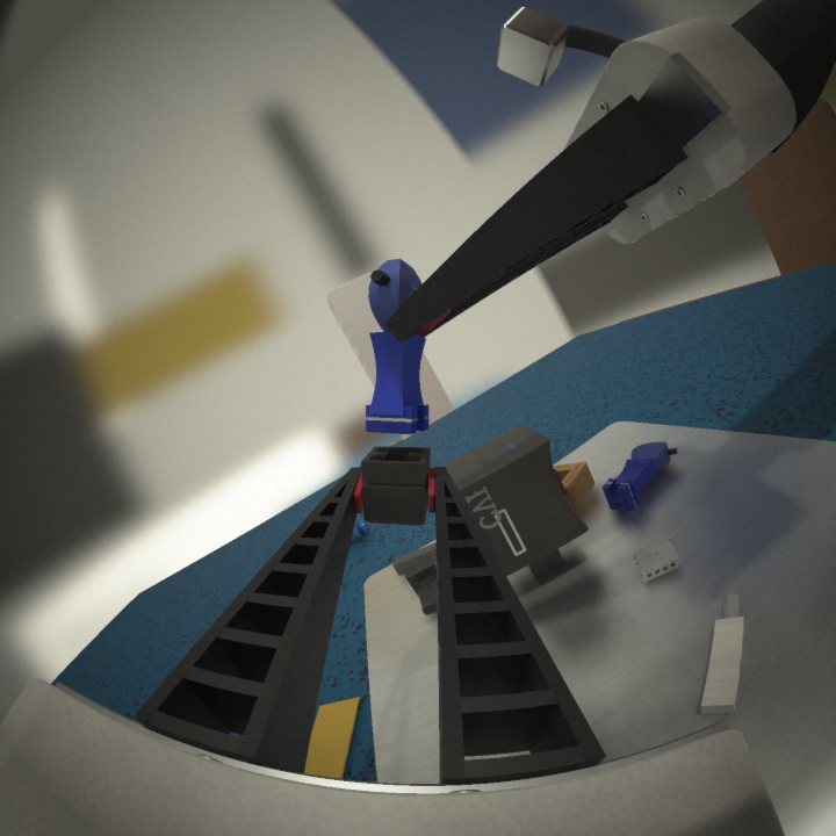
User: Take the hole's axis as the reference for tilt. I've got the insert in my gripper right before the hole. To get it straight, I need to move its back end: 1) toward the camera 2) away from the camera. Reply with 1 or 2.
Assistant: 1
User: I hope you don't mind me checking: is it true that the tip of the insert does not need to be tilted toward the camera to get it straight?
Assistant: Yes
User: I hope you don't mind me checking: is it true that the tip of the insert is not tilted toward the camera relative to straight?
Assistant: No
